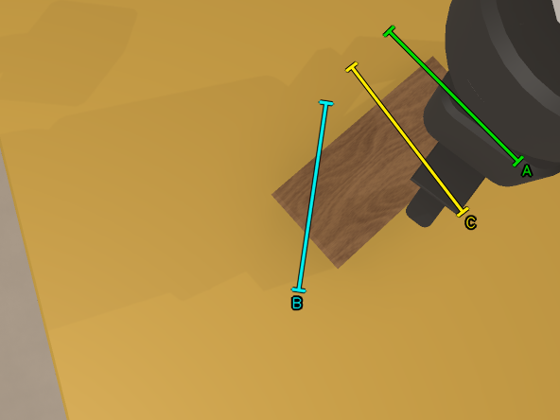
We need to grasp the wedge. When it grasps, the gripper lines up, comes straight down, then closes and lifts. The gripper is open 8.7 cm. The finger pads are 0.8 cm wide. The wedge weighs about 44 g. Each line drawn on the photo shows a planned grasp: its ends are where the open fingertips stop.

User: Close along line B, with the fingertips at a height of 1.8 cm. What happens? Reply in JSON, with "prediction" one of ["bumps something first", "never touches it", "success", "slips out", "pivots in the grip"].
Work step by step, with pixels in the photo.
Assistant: Open fingertips: [298, 290] and [326, 102]
Way in: clear.
The fingers overlap it by 1.1 cm from their tips.
They meet a corner or a slope.
That's too steep for friction to hold.
Answer: {"prediction": "slips out"}
